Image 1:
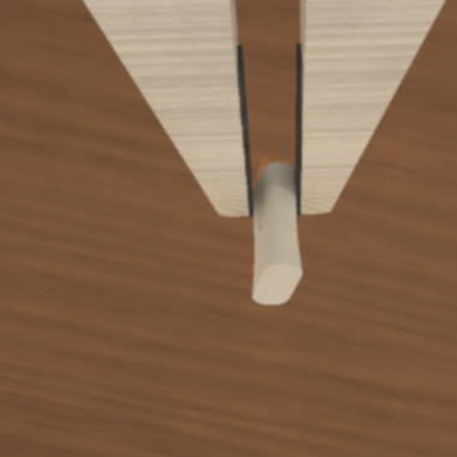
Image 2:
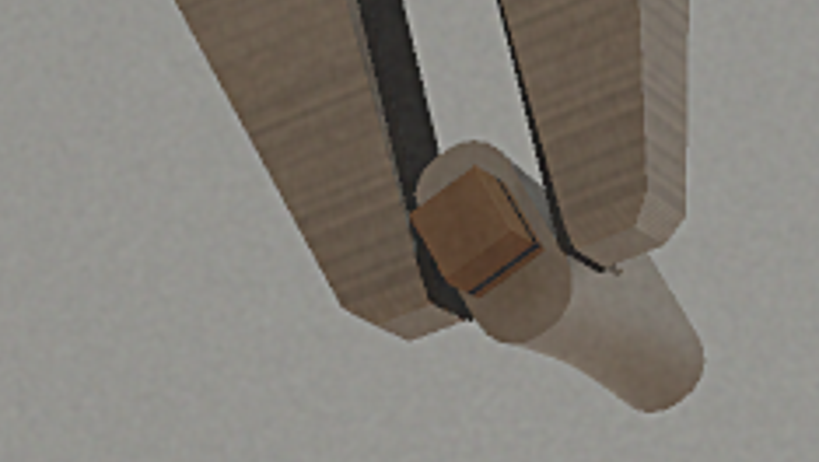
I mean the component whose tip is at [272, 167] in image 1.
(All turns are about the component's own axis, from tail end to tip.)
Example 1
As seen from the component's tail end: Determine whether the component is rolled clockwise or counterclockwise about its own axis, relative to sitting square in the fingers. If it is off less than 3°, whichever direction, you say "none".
Clockwise
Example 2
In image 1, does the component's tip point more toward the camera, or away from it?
Away
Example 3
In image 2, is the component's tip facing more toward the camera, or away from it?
Toward
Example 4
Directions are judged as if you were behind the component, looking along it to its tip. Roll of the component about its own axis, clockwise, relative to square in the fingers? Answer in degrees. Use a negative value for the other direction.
16
